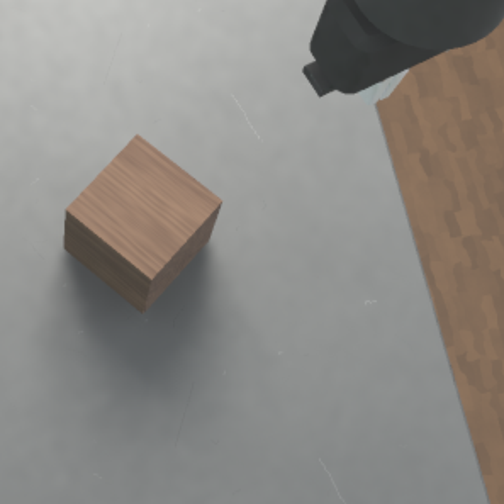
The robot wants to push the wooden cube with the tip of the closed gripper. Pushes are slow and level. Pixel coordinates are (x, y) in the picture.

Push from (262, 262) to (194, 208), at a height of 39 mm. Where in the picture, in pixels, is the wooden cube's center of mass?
(140, 225)

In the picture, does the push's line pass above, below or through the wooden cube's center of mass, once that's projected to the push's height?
Above it

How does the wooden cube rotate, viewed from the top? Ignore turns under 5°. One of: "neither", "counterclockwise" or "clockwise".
counterclockwise
